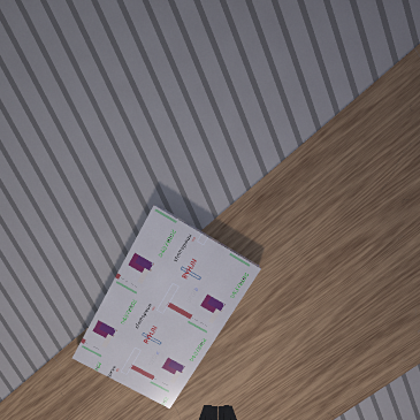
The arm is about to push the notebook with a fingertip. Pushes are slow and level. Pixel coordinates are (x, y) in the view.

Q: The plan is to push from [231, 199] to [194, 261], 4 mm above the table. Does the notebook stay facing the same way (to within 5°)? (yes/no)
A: yes
